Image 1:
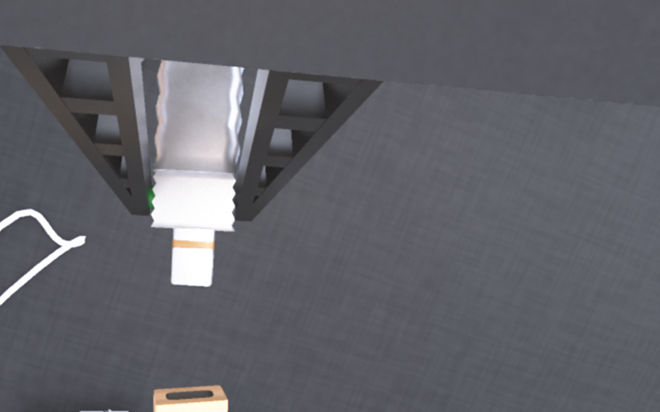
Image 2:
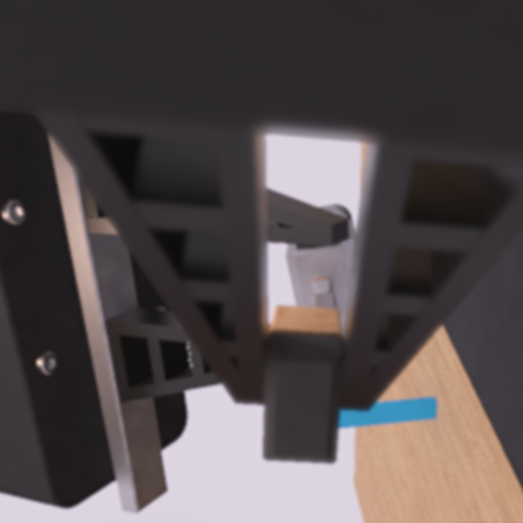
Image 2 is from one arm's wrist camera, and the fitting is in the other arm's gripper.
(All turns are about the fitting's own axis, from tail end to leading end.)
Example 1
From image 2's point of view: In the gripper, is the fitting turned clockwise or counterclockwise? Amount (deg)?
Counterclockwise, 8°
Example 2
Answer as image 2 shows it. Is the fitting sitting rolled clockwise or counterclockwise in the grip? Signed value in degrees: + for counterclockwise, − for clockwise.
8
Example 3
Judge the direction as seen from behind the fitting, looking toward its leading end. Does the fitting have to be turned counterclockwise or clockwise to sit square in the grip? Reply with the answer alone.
Counterclockwise
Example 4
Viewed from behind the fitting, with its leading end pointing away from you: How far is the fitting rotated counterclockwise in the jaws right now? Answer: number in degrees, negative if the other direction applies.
-8
